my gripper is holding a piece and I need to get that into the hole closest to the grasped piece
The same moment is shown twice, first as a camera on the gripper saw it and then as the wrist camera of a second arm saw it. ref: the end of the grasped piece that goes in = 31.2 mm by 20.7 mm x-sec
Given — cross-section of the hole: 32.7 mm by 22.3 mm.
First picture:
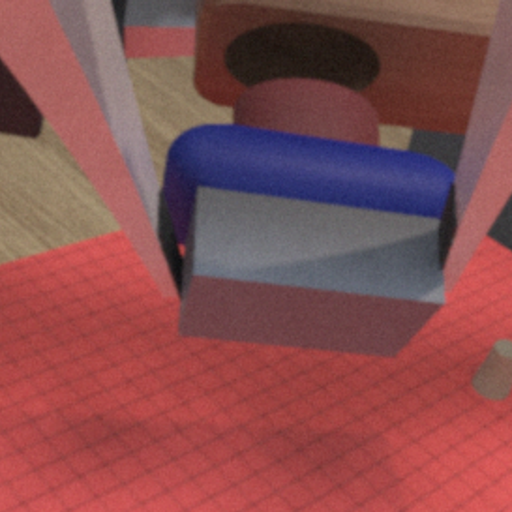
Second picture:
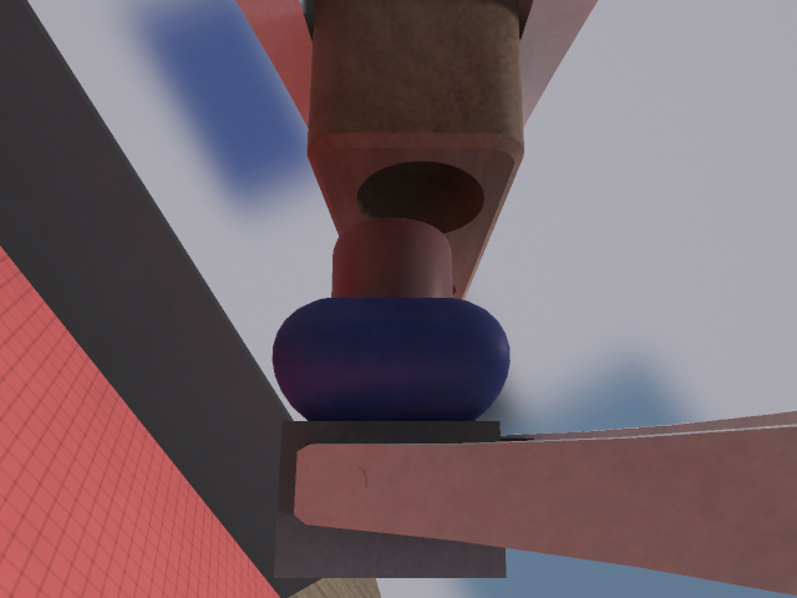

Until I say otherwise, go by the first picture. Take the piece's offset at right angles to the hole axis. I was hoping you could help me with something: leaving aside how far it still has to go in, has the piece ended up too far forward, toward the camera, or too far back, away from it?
back

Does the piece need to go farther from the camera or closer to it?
Closer to the camera, by 5.1 mm.

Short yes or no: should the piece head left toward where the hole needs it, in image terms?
Yes

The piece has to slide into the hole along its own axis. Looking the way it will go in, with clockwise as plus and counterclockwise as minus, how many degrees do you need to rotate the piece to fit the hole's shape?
-2°

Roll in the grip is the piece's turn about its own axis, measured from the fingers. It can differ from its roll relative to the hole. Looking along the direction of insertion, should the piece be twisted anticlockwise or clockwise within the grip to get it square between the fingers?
anticlockwise

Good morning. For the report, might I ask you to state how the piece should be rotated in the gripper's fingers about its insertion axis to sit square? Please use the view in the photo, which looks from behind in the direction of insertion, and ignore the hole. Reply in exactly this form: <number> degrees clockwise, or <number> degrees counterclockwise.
15 degrees counterclockwise
